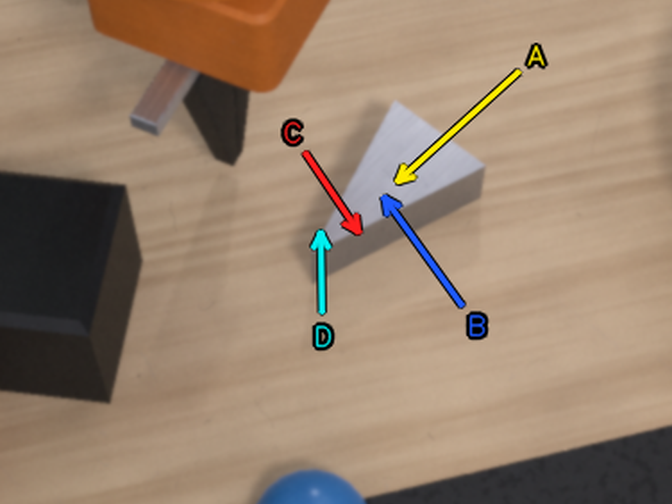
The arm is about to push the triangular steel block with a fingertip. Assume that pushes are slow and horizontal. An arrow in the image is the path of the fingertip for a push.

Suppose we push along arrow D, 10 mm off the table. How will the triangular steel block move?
It slides, and turns clockwise by about 25° (seen from above).
